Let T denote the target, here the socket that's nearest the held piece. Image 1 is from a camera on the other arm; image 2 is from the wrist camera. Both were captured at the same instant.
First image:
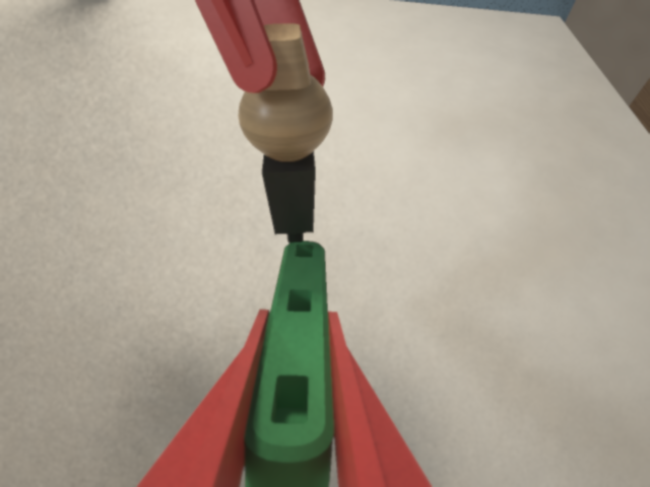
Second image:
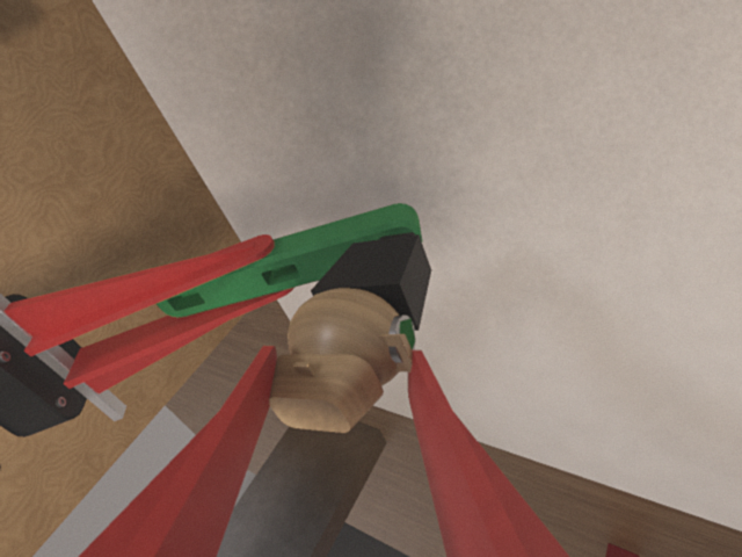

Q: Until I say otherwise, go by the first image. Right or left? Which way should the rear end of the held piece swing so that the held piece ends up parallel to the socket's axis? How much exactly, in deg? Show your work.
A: Tip at (295, 232)
50 mm back along its center line: (287, 131)
If it were straight, that would be at (298, 121)
The difference has a component of 9.9 px left
At about 2.44 px/mm, that's 9.9 / 2.44 = 4.1 mm
Its rear end leans asin(4.1 / 50) = 5° that way, so its tip points right
=> Right, 5°
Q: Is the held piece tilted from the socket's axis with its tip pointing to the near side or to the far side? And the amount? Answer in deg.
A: Far side, 20°
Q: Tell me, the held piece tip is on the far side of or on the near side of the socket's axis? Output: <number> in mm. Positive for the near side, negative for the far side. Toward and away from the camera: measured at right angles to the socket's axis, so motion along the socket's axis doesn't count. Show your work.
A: The first image: tip at (295, 232), socket at (304, 250)
The second image: tip at (399, 241), socket at (385, 246)
Let g be the gap along the axis, d the offset away from the first image's camera, and s the offset to the right in the first image
s ≈ -4.3 mm
In the first image it looks 8.3 mm out along the axis: 0.94 g + 0.35 d = 8.3
In the second image it looks 6.0 mm across the axis (right is positive): 0.96 d + 0.29 s = 6.0
Solving: g = 6.0 mm, d = 7.5 mm
=> -7.5
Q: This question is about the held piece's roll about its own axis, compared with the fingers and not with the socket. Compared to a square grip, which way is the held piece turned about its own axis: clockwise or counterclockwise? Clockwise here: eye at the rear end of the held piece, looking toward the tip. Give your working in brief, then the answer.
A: Across its tip, its midline runs from (287, 232) to (303, 232)
Square in the fingers, that would run from (288, 230) to (302, 234)
So it's rolled about 25° counterclockwise
=> Counterclockwise
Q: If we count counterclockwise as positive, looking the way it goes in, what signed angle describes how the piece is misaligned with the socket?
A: 3°
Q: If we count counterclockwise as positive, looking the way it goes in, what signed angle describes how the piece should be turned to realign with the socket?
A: -3°
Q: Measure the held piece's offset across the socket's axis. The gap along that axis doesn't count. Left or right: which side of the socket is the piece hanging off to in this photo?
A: left
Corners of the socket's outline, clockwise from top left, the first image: (296, 244), (313, 244), (312, 257), (294, 256)
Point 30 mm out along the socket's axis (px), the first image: (306, 185)
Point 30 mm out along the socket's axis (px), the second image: (387, 292)
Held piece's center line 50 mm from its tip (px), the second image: (355, 326)
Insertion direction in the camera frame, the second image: [0.00, -0.62, 0.78]
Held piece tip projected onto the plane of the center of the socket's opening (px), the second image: (398, 233)
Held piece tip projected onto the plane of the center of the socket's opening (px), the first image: (295, 244)
